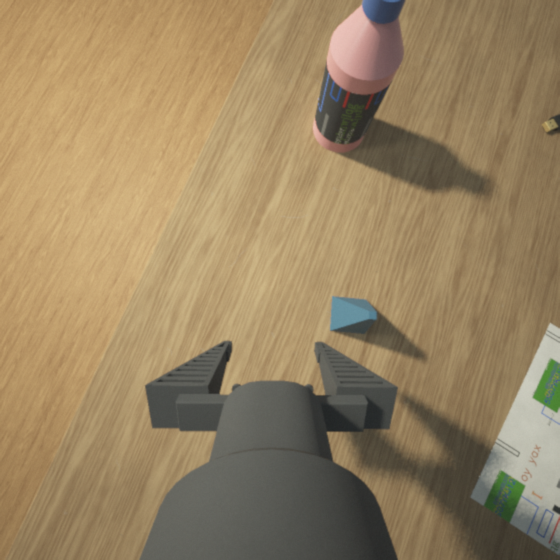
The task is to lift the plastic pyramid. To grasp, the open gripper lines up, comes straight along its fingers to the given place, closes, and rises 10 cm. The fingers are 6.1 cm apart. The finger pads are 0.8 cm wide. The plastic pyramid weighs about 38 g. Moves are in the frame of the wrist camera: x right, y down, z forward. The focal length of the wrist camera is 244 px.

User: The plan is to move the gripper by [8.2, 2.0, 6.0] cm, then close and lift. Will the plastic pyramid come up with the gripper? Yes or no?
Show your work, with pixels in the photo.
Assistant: Open fingertips: [327, 349] and [388, 350]
Their height above the table: 3.0 cm
Way in: clear.
Between the pads: nothing. They close 2.2 cm to the side of it.
Answer: No

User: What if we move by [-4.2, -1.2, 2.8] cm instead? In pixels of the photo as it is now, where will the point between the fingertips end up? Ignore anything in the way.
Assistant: [225, 323]

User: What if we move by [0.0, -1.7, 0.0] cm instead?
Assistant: [272, 323]

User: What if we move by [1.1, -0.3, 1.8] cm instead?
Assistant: [287, 336]

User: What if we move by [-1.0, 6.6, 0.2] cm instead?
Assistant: [260, 433]

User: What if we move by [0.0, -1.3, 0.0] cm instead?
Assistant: [273, 328]

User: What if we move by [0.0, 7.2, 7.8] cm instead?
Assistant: [275, 393]

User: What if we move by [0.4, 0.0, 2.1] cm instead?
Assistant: [279, 338]

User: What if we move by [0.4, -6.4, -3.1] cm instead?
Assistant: [278, 256]
